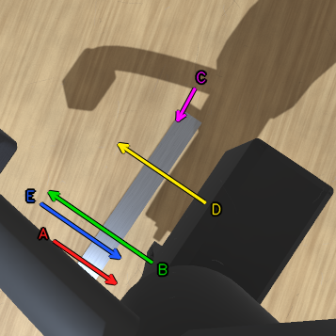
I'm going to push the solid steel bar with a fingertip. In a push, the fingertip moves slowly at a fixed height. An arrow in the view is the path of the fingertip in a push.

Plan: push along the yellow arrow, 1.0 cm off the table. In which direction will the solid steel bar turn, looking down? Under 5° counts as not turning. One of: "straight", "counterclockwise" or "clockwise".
counterclockwise
